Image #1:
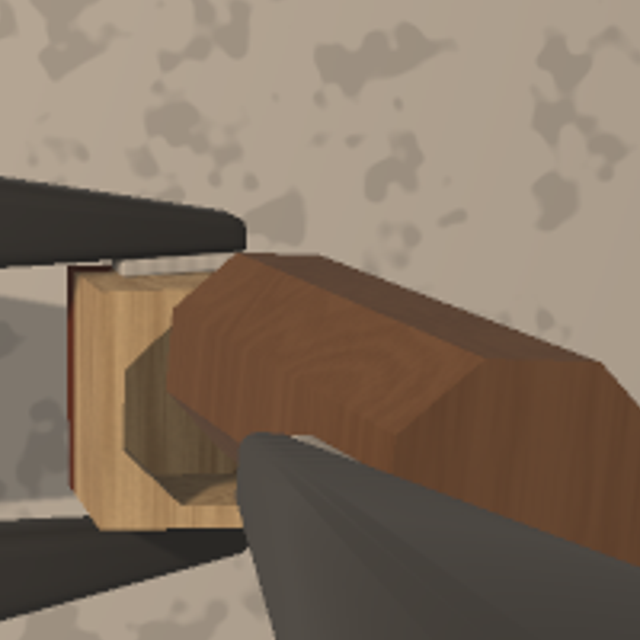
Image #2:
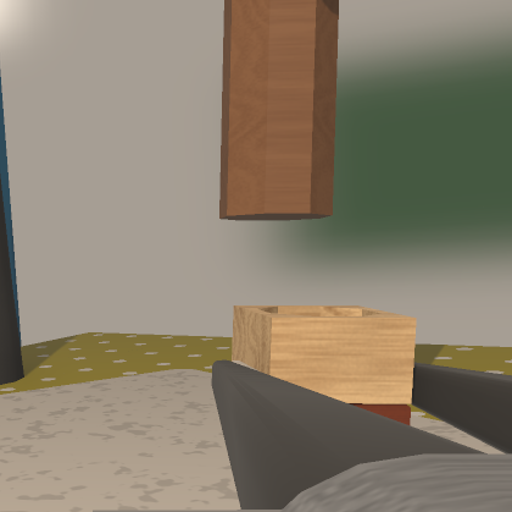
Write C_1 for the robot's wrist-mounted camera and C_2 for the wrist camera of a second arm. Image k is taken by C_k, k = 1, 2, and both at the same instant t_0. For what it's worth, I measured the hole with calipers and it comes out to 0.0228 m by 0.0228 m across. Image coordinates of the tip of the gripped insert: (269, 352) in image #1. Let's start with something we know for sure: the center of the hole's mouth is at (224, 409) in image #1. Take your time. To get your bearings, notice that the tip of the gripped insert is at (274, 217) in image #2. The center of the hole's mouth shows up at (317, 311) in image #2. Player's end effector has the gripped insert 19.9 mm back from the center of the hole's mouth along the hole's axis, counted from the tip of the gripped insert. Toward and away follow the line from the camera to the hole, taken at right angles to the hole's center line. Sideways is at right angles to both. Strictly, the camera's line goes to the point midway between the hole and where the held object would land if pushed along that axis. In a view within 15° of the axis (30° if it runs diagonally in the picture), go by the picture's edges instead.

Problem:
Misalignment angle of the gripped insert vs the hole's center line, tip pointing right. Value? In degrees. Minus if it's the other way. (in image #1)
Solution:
-3
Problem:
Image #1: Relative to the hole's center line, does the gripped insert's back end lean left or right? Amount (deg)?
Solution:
right, 3°
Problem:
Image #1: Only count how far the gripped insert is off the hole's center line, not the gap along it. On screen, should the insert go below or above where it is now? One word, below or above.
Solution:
below
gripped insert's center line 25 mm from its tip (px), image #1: (352, 398)
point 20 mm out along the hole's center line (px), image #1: (268, 446)
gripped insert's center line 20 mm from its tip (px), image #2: (276, 121)
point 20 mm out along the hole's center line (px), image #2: (321, 216)
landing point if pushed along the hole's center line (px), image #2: (270, 311)
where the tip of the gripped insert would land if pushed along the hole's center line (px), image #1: (225, 323)
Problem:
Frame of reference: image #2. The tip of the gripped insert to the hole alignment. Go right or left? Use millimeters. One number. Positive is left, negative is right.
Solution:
-9.5
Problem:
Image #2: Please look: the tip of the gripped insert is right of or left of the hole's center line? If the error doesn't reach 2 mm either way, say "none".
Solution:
left
